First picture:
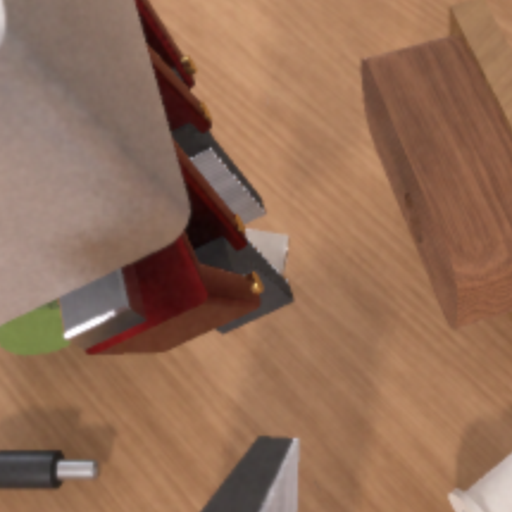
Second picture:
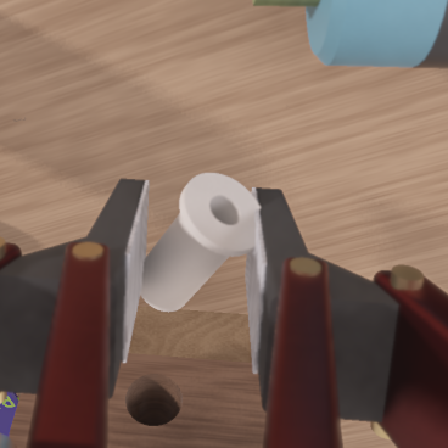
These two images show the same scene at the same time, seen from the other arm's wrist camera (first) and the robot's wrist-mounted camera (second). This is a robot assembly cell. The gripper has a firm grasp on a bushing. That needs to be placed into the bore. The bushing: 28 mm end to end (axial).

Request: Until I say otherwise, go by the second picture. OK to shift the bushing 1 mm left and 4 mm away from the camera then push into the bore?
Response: Not yet. That move goes the wrong way. Tilt the bushing's tail end 23° left and 13° away from the camera, pivoting on its tip. Shift the bushing 1 mm left and 4 mm toward the camera. Then guide it straight in.
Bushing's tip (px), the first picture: [285, 260]
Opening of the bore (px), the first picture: [413, 218]
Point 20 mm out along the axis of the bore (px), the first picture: [336, 240]
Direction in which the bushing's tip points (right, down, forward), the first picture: [0.98, 0.16, 0.09]
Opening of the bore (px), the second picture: [154, 399]
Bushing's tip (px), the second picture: [162, 283]
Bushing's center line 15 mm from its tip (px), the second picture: [194, 246]
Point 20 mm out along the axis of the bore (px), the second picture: [155, 340]
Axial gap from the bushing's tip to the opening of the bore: 33 mm
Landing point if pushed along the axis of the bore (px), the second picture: [160, 385]
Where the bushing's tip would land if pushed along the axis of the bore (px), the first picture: [412, 223]
